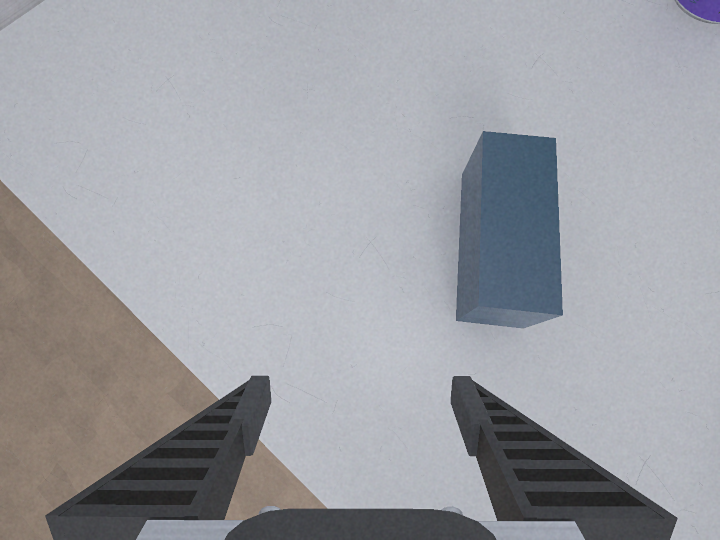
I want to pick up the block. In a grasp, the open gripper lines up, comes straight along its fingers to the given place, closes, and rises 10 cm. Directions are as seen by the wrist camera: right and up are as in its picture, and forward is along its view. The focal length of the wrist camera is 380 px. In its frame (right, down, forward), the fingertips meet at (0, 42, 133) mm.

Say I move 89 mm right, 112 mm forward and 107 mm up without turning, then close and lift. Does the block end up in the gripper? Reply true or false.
true

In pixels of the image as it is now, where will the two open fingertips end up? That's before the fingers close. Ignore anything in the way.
(449, 169) and (547, 169)

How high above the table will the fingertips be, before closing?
26 mm
